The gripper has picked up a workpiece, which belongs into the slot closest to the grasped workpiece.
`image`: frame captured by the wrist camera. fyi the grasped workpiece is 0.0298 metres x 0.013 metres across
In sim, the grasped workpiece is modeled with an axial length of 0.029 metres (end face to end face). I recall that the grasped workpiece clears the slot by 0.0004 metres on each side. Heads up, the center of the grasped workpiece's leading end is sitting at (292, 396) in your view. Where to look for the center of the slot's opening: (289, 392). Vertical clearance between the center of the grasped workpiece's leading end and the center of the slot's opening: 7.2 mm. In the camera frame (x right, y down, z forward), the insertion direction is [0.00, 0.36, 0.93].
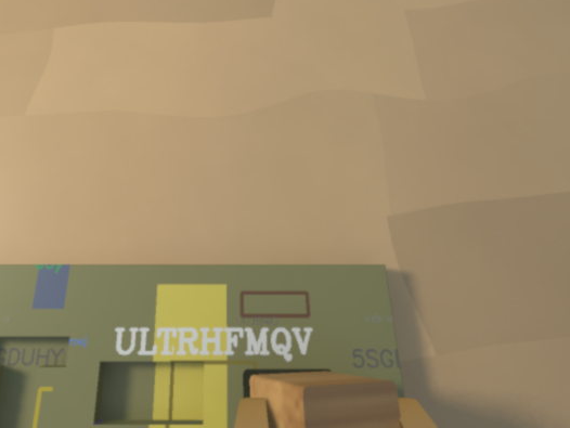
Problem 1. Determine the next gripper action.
Tilt the workpiece's tail end 23 deg left, pivoting on its leading end. Then push it straight in.

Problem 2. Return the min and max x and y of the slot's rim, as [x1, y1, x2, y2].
[242, 368, 337, 416]

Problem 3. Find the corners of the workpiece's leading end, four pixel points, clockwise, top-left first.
(249, 375), (329, 370), (333, 416), (251, 424)

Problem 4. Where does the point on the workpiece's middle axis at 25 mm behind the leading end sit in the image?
(344, 410)

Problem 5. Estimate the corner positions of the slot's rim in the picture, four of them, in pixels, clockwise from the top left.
(242, 368), (332, 368), (337, 416), (243, 416)

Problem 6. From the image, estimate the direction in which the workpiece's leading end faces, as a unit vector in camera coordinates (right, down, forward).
[-0.39, 0.35, 0.85]

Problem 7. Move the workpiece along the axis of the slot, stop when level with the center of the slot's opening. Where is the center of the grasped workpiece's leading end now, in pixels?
(289, 392)
